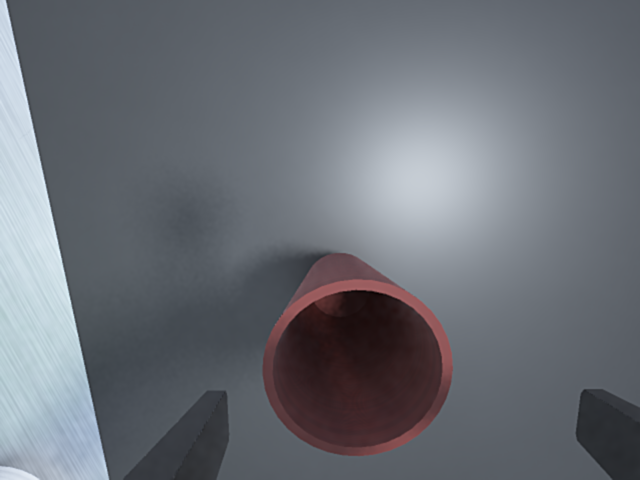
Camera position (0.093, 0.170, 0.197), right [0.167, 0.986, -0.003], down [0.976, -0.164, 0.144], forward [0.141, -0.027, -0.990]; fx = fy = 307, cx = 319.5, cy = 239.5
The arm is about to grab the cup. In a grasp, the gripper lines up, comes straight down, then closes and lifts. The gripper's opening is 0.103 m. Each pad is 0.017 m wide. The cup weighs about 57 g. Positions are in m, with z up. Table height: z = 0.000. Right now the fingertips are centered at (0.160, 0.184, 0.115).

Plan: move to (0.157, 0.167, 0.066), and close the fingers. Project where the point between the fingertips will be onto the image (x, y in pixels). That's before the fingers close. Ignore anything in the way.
(336, 337)

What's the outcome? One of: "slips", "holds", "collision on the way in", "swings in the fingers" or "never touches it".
holds
